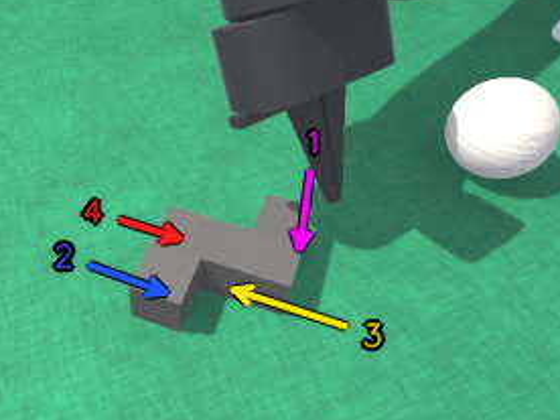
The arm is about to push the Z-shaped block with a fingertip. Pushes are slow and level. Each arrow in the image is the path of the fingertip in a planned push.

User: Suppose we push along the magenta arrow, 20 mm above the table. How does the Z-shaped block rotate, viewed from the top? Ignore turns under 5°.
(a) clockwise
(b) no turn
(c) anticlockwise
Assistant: a
